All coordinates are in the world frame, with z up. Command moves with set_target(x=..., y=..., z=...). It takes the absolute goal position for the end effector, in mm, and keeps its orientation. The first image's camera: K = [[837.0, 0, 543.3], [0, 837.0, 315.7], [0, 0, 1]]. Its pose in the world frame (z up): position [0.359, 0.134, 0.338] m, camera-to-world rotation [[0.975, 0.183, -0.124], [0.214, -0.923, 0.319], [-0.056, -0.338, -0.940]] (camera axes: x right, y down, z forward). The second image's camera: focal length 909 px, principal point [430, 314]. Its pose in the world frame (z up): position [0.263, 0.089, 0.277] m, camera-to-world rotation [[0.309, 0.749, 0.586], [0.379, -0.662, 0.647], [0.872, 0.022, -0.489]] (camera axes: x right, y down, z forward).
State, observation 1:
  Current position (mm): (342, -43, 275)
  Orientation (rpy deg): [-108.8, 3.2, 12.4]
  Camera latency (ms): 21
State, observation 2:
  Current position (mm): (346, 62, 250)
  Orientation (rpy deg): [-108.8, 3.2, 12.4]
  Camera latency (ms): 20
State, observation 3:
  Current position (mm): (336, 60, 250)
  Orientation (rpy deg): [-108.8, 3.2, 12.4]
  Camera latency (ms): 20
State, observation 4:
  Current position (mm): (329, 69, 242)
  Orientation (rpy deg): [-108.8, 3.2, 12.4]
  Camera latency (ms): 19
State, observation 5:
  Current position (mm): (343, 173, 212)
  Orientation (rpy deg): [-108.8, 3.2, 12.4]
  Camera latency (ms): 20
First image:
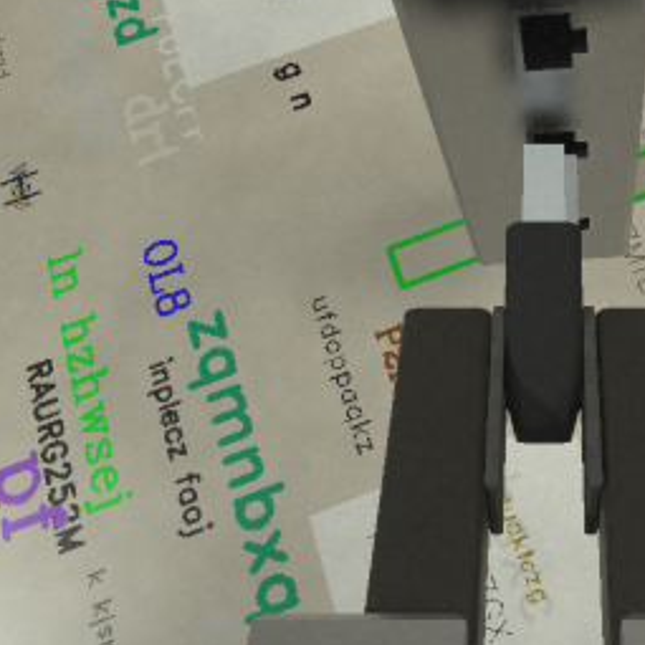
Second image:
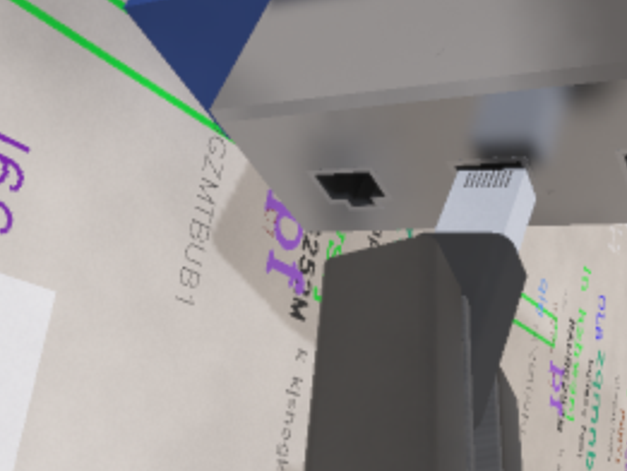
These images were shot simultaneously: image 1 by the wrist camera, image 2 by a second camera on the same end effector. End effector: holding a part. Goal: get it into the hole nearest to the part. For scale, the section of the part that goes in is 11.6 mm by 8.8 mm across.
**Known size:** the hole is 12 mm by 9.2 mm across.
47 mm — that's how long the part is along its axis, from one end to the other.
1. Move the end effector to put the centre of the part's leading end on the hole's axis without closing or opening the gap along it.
set_target(x=345, y=174, z=210)
